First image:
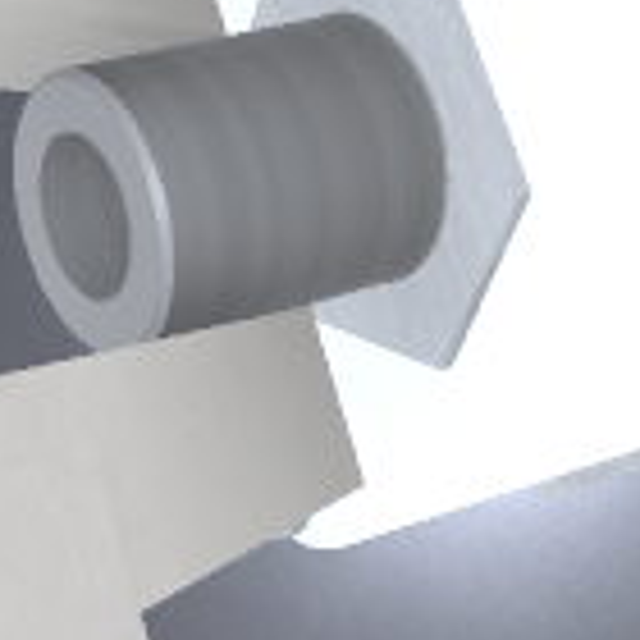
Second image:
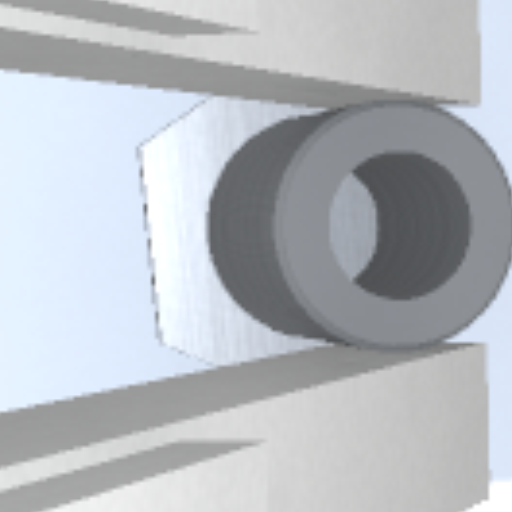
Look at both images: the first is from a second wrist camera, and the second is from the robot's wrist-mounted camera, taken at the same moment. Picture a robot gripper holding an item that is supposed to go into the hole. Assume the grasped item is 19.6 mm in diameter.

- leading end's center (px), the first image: (355, 148)
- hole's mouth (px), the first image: (358, 148)
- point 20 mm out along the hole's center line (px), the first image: (122, 205)
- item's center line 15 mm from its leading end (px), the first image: (181, 192)
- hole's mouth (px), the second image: (317, 226)
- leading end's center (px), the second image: (317, 226)
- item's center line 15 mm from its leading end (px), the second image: (369, 226)
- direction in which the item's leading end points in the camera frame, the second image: [-0.39, 0.01, 0.92]
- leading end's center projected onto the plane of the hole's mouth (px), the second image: (316, 226)
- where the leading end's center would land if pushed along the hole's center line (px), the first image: (358, 148)
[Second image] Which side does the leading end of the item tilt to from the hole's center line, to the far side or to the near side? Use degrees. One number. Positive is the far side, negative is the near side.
-1
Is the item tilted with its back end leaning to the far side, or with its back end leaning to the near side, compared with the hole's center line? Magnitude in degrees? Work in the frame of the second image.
1 degree to the far side
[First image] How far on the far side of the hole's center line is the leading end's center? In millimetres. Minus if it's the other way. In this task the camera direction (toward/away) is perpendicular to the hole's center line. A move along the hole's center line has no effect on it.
-0.1
